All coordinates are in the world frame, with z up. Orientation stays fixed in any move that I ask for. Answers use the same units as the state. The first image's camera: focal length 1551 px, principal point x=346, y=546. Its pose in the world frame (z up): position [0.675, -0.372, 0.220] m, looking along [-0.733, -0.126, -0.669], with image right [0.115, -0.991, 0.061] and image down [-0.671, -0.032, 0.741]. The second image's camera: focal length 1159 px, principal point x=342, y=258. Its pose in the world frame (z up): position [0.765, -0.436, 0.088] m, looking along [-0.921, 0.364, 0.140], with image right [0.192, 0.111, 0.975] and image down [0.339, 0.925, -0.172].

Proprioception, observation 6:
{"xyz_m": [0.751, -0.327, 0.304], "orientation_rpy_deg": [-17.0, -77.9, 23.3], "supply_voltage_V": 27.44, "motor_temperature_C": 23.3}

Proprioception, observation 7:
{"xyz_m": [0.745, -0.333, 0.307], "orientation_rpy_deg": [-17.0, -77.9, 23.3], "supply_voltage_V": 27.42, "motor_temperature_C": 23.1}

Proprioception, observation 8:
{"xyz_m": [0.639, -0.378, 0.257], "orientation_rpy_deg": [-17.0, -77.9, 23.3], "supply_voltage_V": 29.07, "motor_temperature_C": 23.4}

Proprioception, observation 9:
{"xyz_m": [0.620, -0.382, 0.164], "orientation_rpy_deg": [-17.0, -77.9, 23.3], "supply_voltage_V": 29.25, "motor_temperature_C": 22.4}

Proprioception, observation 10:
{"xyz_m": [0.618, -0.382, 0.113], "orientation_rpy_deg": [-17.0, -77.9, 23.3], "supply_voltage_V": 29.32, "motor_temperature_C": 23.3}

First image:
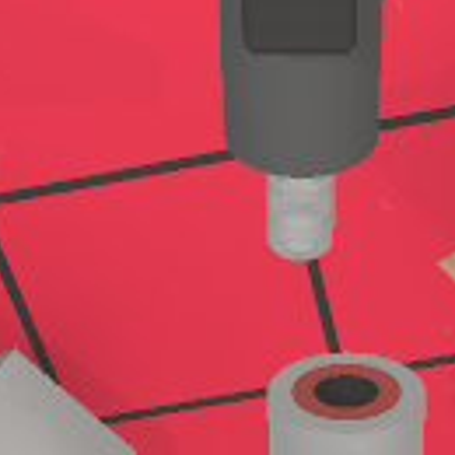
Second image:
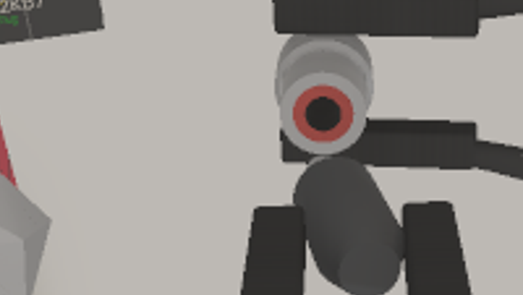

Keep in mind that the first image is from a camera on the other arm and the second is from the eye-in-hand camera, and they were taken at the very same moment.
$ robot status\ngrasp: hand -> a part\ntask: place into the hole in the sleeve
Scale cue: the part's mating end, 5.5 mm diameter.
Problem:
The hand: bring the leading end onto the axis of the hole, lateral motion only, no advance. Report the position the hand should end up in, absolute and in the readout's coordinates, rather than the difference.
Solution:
[0.618, -0.386, 0.113]
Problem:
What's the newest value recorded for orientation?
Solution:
[-17.0, -77.9, 23.3]
